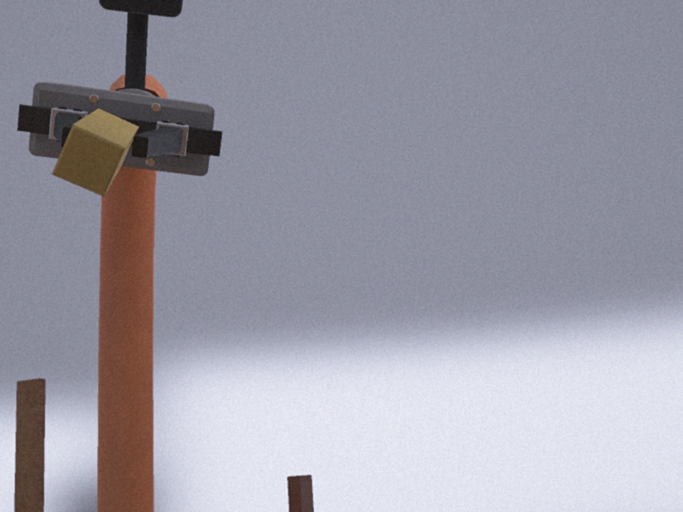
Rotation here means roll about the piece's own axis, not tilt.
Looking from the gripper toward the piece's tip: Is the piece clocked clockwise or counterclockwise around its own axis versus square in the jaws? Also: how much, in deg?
Counterclockwise, 17.6 degrees
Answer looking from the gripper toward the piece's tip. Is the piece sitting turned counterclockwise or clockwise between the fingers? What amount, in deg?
Counterclockwise, 17.6 degrees
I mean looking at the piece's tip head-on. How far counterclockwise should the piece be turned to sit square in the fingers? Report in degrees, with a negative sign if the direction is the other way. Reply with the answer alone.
17.6
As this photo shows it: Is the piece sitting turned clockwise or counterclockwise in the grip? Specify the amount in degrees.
Clockwise, 17.6 degrees
